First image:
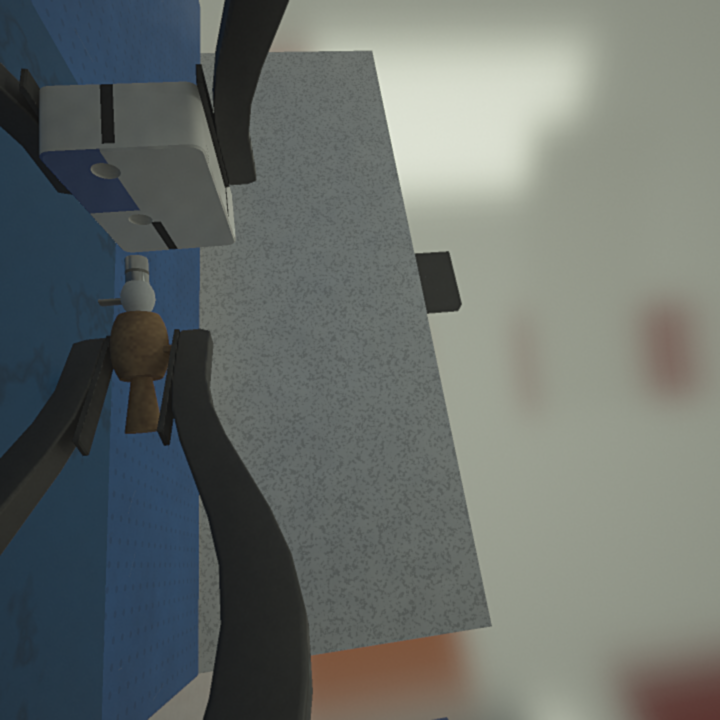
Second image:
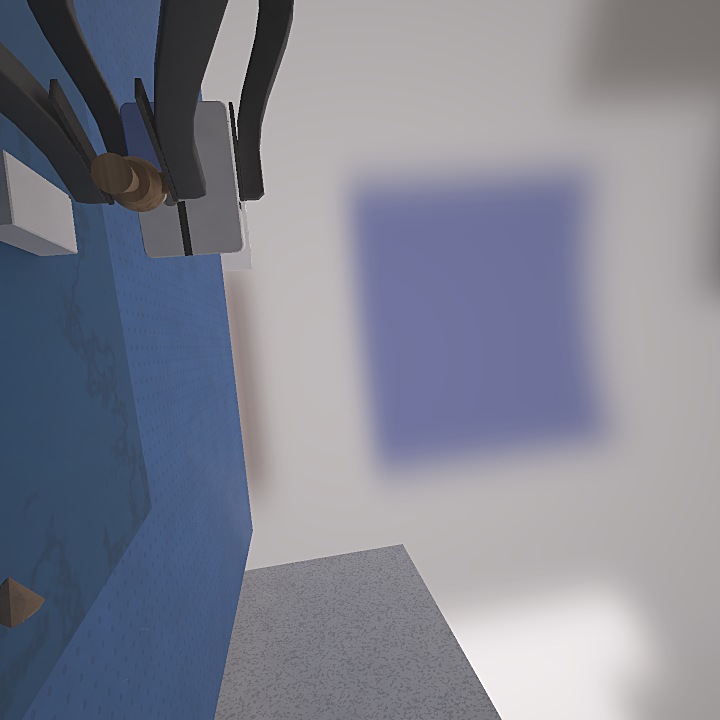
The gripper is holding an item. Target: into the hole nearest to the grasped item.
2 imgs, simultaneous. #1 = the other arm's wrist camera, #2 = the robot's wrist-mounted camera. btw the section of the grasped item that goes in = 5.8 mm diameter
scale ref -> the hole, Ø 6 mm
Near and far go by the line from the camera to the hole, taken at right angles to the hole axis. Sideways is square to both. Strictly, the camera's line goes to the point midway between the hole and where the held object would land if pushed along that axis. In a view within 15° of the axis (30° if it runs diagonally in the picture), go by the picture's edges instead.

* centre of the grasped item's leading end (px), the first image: [136, 259]
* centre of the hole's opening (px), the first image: [140, 219]
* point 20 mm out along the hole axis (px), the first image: [144, 289]
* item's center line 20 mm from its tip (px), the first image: [139, 331]
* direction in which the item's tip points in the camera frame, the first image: [-0.13, -0.97, 0.18]
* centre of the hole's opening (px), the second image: [169, 197]
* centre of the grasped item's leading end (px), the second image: [157, 193]
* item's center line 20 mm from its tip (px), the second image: [141, 186]
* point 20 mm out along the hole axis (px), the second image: [156, 190]
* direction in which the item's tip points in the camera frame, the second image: [-0.18, -0.23, 0.96]
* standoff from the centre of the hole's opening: 11.3 mm
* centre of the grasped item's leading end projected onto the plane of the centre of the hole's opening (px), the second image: [164, 197]
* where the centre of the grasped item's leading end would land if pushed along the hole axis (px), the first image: [134, 220]
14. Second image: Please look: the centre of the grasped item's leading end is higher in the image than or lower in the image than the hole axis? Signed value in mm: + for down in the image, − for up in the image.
+0.1
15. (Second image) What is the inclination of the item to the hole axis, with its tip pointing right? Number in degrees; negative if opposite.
0.0
